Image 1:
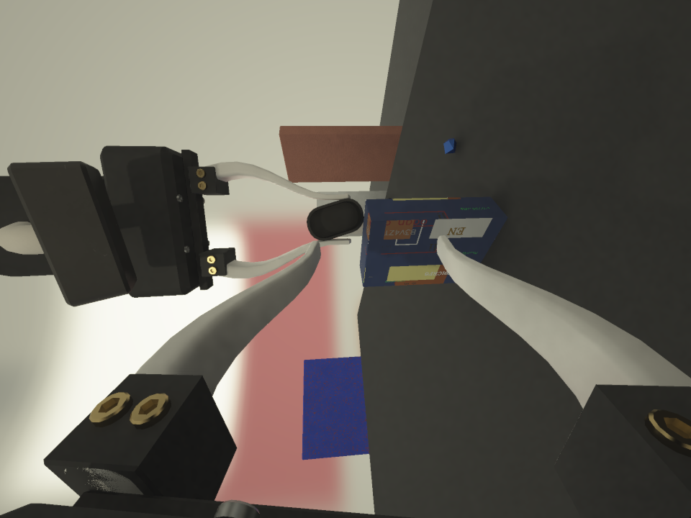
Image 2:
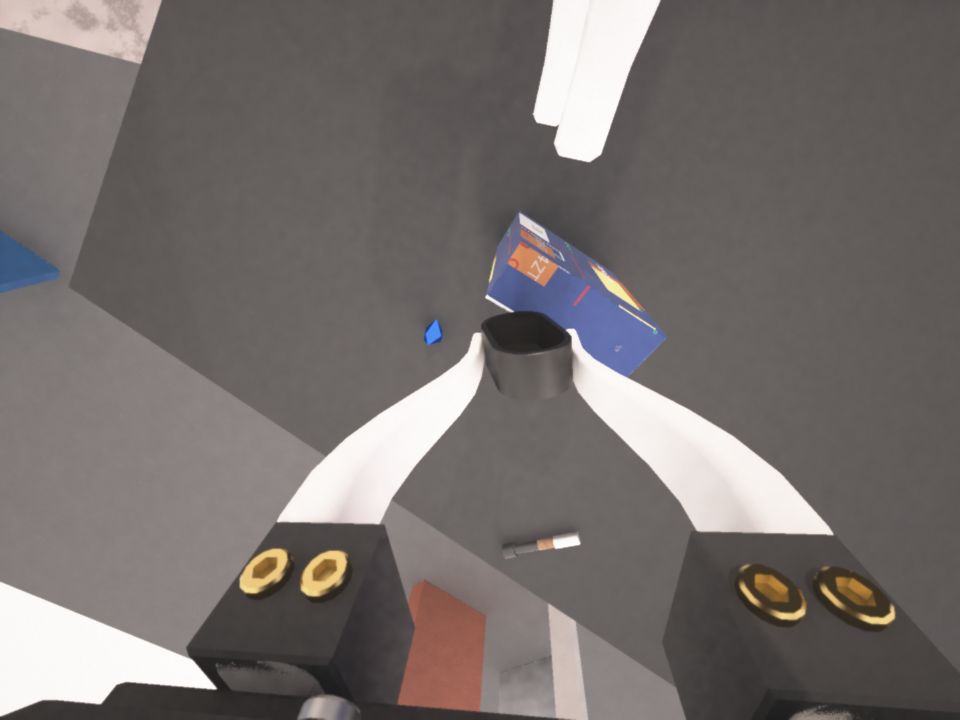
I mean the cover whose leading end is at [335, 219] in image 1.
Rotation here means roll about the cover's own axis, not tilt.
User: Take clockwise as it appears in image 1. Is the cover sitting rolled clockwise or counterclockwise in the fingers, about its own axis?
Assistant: counterclockwise
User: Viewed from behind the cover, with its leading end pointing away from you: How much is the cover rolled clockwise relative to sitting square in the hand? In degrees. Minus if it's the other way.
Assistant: +16
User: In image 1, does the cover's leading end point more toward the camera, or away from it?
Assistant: toward
